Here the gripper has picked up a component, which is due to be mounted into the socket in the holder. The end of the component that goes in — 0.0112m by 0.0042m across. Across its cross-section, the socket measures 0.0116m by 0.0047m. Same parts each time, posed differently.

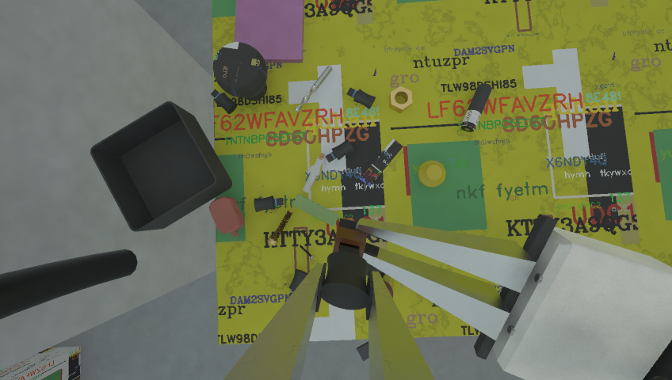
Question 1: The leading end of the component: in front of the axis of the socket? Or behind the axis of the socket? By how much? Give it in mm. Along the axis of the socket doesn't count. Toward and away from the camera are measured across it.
0.1 mm behind

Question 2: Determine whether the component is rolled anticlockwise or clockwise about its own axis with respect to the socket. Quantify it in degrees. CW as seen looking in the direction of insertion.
0°

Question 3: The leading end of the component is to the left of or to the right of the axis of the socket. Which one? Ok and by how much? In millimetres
0.0 mm

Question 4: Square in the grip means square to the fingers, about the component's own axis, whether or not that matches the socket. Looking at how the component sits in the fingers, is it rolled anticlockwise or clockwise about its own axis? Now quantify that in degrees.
5° clockwise

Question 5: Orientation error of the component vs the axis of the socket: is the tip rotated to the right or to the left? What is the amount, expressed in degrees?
0°

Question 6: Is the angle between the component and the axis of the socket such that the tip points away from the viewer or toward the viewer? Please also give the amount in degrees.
0°
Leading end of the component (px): x=348, y=250
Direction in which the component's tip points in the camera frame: [0.09, -0.24, 0.97]
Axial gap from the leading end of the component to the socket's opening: 2.4 mm

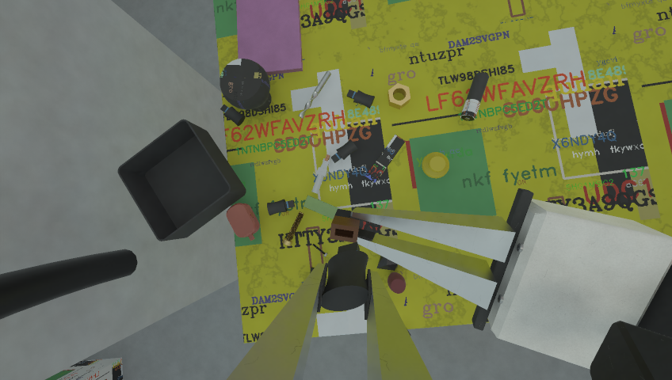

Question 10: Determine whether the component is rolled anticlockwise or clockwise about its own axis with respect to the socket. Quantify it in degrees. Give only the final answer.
25° anticlockwise

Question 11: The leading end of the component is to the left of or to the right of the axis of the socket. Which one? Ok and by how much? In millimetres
4.8 mm right

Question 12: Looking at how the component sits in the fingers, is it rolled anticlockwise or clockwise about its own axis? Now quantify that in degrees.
25° anticlockwise

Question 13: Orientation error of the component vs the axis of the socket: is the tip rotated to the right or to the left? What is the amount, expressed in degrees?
3° left

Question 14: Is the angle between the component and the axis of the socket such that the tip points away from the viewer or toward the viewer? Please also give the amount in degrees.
3° toward
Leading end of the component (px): x=349, y=247
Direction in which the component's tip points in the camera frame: [0.09, -0.30, 0.95]
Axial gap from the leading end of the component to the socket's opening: 19.4 mm

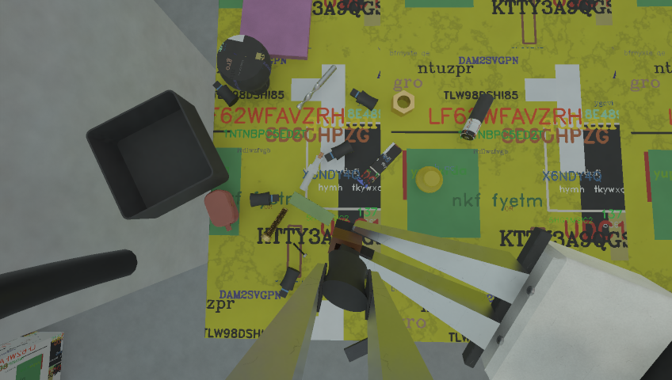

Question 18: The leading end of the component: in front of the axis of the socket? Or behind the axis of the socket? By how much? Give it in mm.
0.4 mm in front

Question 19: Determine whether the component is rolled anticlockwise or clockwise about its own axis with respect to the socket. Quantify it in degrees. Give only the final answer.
11° clockwise

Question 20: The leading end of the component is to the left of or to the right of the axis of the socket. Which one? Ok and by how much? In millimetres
2.4 mm right

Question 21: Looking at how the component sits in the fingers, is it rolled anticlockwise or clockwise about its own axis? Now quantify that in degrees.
20° clockwise

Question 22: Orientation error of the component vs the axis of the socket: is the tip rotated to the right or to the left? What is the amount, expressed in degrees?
0°

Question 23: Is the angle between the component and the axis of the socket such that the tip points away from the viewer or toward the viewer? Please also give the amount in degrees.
0°
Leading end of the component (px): x=348, y=250
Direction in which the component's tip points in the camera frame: [0.09, -0.23, 0.97]
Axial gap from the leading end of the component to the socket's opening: 1.4 mm

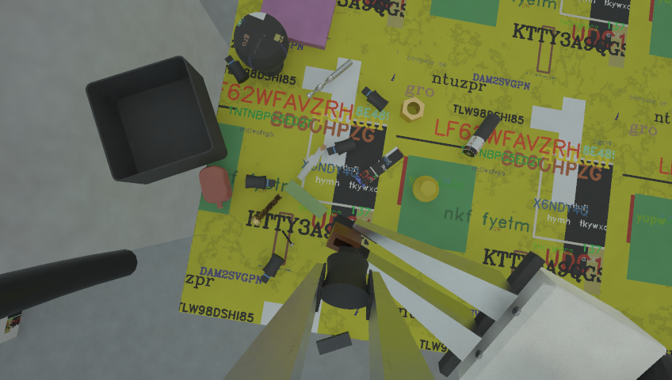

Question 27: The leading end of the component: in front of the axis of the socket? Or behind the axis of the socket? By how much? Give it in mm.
1.3 mm behind

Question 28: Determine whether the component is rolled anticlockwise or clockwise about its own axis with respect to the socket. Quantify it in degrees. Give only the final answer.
18° anticlockwise

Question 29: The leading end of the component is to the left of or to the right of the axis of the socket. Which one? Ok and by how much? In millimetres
3.5 mm right

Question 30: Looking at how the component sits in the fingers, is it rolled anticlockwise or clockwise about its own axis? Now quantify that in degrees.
0°

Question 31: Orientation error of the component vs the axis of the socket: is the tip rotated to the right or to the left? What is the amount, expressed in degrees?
0°

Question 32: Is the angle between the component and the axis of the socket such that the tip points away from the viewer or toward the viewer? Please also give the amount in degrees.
0°
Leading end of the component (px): x=348, y=250
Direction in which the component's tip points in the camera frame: [0.09, -0.24, 0.97]
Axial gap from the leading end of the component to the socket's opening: 2.5 mm

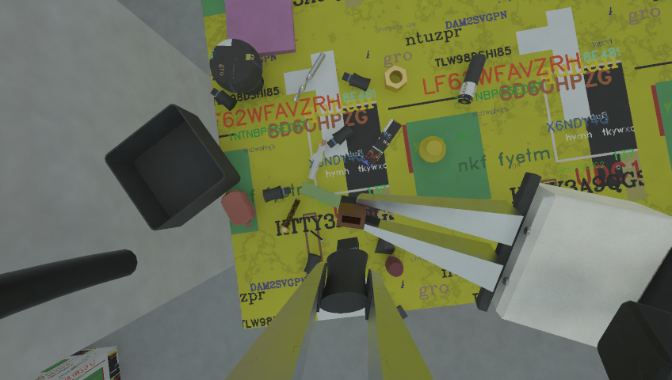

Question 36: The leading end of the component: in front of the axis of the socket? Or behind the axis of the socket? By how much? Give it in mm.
4.1 mm behind

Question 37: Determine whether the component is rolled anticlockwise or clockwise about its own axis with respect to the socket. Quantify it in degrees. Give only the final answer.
20° anticlockwise

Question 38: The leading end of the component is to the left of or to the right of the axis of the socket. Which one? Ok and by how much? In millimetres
0.2 mm left

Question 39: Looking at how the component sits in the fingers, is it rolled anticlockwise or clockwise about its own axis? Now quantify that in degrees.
20° anticlockwise

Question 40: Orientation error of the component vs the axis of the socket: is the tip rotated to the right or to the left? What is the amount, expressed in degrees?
1° left

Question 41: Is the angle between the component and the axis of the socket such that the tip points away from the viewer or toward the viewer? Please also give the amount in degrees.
9° toward
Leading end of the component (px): x=348, y=241
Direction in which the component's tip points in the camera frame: [0.09, -0.43, 0.90]
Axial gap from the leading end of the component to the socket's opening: 20.9 mm

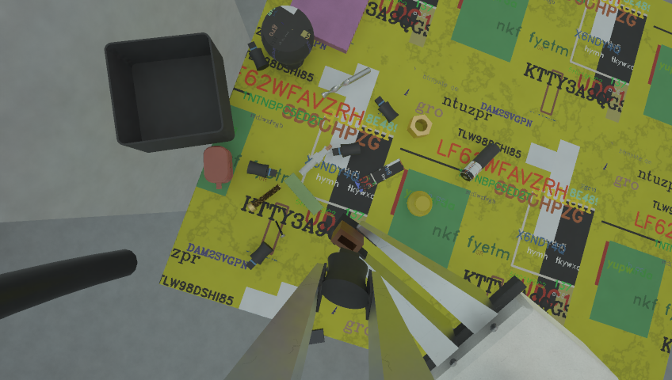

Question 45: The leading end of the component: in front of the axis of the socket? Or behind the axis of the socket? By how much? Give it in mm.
0.6 mm behind

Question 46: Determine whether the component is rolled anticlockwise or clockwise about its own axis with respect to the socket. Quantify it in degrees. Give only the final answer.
17° anticlockwise

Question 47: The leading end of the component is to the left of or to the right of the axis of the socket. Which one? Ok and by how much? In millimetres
1.7 mm right

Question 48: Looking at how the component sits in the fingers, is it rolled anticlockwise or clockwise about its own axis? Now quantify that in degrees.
11° clockwise

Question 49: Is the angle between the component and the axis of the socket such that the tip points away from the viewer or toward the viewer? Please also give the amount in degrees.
3° away
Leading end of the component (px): x=349, y=253
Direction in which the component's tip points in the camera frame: [0.09, -0.17, 0.98]
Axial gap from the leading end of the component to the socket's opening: 12.6 mm

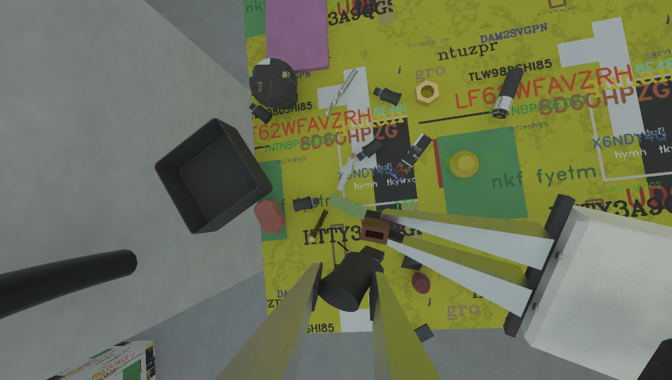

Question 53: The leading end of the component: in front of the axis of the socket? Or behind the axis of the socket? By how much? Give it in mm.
1.3 mm in front

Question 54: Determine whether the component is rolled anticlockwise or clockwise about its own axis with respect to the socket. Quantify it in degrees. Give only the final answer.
1° clockwise

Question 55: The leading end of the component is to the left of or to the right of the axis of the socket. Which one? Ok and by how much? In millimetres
2.0 mm right

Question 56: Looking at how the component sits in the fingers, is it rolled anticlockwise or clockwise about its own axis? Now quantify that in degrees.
0°

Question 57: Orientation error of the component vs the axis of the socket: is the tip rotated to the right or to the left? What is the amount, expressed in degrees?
18° right

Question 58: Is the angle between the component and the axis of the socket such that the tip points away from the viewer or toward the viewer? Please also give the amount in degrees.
4° toward
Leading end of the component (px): x=374, y=251
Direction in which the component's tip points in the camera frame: [0.50, -0.25, 0.83]
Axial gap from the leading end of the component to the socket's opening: 25.7 mm

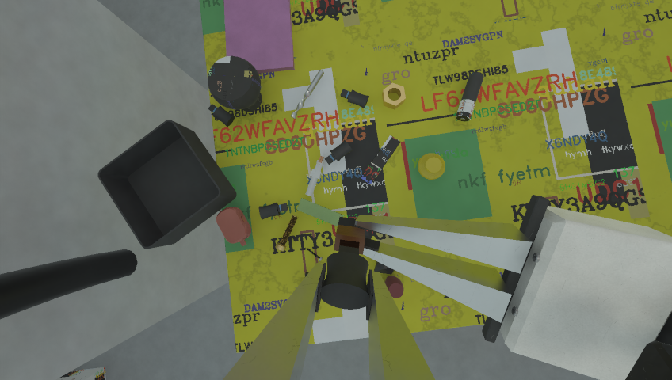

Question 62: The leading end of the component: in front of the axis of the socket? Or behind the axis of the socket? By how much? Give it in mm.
0.0 mm

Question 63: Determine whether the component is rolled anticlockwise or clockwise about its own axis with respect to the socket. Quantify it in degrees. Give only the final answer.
0°

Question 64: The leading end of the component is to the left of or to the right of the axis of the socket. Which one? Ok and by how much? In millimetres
0.0 mm

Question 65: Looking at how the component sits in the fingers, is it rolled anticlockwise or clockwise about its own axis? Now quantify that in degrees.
0°

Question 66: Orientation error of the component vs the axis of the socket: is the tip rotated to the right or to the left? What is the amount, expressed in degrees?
0°

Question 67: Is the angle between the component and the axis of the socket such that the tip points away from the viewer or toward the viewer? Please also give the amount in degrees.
0°
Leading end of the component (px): x=348, y=250
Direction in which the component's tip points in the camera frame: [0.09, -0.24, 0.97]
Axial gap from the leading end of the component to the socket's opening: 7.5 mm
